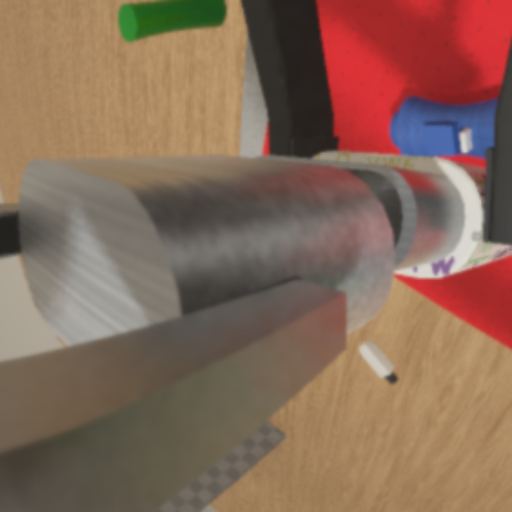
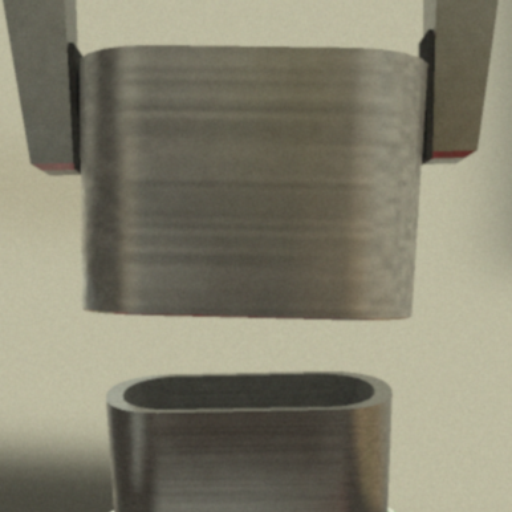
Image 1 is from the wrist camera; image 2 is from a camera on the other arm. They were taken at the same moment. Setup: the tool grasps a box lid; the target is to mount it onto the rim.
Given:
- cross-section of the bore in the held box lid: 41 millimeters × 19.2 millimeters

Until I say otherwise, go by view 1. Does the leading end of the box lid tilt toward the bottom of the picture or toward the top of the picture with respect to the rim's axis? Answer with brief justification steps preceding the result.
Leading end at (269, 235)
30 mm back along its center line: (91, 268)
If it were straight, that would be at (96, 234)
The difference has a component of 34.7 px toward the bottom of the picture
At about 8.54 px/mm, that's 34.7 / 8.54 = 4.1 mm
Its back end leans asin(4.1 / 30) = 8° that way, so its leading end points toward the top of the picture
Answer: Up
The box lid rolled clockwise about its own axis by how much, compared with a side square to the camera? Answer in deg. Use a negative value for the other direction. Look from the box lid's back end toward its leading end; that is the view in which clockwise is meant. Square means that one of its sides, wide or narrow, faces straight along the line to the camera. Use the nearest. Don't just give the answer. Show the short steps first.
Across its leading end, its midline runs from (269, 159) to (270, 306)
Square to the camera, that would run from (253, 161) to (287, 309)
So it's rolled about 18° clockwise
Answer: 18
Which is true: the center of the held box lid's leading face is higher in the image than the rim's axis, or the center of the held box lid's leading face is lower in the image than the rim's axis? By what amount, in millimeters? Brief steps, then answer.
Leading end at (269, 235), rim at (312, 210)
Gap along the axis ≈ 10.3 mm
Pushed straight on, it lands at (310, 234)
Its miss has a component of 23.7 px toward the bottom of the picture
Scale that way ≈ 5.81 px/mm
Offset = 23.7 / 5.81 = 4.1 mm
Answer: Lower, 4.1 mm
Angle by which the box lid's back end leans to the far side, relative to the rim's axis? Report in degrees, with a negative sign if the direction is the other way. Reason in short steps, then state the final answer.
If it were straight, the box lid would be seen about 42° from end-on
It's seen about 47° from end-on
Its back end leans 47 - 42 = 5° to the far side, so its leading end points to the near side
Answer: 5
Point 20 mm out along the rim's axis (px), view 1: (225, 207)
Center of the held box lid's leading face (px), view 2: (245, 312)
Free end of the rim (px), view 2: (247, 390)
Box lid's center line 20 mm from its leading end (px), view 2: (249, 164)
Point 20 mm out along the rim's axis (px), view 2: (245, 245)
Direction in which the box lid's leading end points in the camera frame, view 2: [-0.02, 0.99, 0.17]
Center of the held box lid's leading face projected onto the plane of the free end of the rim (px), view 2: (246, 382)
